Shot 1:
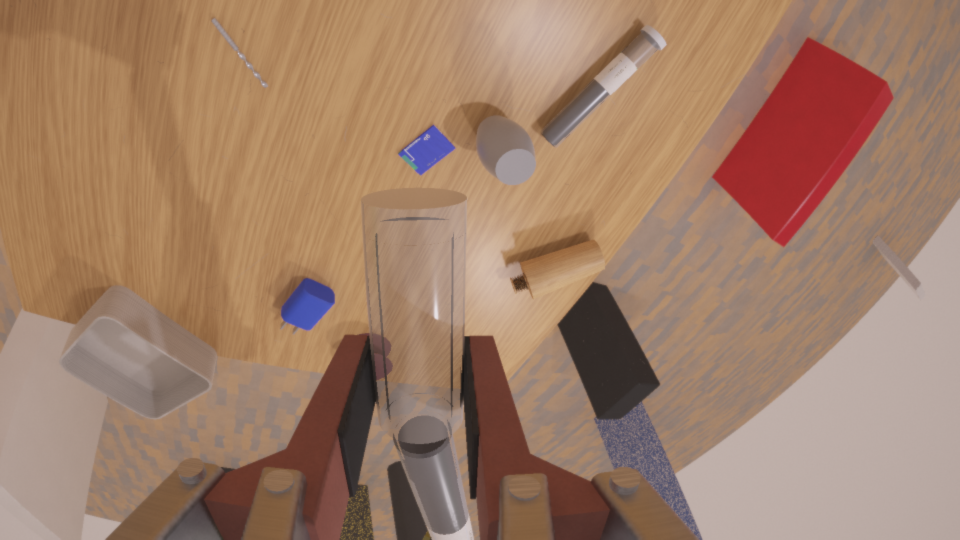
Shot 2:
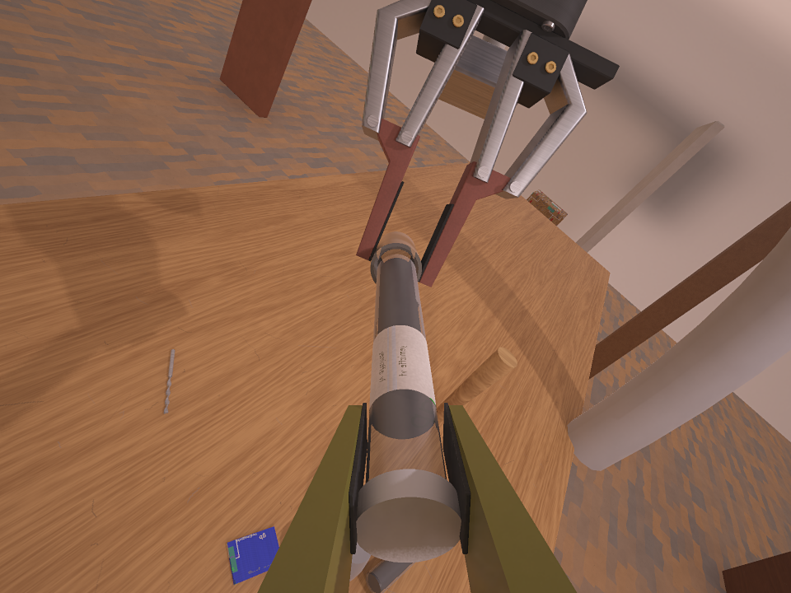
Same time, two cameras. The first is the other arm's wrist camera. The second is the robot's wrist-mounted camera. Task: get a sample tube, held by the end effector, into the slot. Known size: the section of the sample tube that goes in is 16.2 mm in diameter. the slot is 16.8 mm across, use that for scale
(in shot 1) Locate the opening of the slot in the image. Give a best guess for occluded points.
[420, 415]

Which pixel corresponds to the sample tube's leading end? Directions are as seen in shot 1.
[421, 431]

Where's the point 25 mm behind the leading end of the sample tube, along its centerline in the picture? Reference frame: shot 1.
[434, 476]

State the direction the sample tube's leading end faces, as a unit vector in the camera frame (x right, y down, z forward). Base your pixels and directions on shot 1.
[-0.10, -0.82, -0.56]

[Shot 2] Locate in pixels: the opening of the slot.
[396, 268]

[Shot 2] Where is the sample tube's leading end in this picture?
[396, 271]

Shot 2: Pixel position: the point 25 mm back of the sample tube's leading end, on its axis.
[397, 300]

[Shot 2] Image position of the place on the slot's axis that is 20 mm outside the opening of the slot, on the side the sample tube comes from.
[396, 277]

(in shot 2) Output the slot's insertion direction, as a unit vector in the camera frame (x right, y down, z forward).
[0.00, -0.24, 0.97]

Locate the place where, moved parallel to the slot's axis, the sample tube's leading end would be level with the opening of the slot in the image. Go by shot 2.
[396, 268]

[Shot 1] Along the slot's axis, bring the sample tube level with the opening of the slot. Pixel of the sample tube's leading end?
[420, 415]

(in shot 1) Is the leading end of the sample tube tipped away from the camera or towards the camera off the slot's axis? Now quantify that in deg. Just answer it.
12.5 deg towards

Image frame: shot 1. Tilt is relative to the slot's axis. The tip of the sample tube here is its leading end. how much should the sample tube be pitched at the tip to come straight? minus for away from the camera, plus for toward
-12.5°

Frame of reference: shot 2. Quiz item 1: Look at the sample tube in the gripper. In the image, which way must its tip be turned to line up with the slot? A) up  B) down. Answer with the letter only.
B
